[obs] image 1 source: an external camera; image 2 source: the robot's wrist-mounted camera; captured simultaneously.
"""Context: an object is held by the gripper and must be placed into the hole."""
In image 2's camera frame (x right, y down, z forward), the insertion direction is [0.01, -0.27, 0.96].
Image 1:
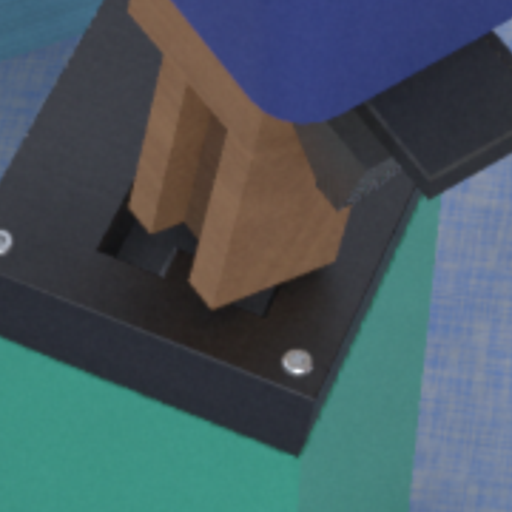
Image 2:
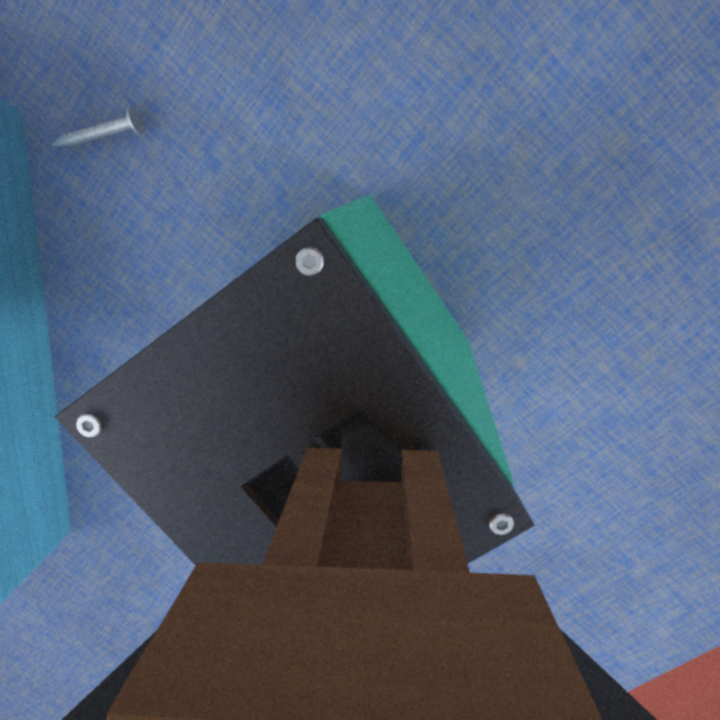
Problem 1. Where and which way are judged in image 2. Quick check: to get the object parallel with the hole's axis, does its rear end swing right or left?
right
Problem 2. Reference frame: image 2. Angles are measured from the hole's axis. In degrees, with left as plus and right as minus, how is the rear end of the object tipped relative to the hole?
+2.8°
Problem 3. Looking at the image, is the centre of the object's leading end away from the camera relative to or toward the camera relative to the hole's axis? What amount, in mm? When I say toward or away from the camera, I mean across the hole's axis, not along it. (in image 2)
0.1 mm away
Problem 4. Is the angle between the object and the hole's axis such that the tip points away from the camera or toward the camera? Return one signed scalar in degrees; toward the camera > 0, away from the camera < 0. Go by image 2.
-3.9
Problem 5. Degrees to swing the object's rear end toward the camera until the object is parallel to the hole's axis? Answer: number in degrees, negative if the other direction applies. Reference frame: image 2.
-3.9
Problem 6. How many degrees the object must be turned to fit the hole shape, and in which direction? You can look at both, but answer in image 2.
35.4° counterclockwise
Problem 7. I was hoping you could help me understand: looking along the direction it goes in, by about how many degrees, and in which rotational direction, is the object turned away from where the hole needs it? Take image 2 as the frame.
35.4° clockwise
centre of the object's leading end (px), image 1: [231, 236]
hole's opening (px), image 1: [213, 220]
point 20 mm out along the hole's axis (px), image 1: [230, 147]
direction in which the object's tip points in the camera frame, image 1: [-0.17, 0.65, 0.74]
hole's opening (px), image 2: [345, 502]
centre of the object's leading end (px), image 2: [371, 507]
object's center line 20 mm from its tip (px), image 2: [368, 568]
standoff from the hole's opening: 1.6 mm
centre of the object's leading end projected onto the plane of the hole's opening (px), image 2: [371, 502]
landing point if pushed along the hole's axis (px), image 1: [229, 242]
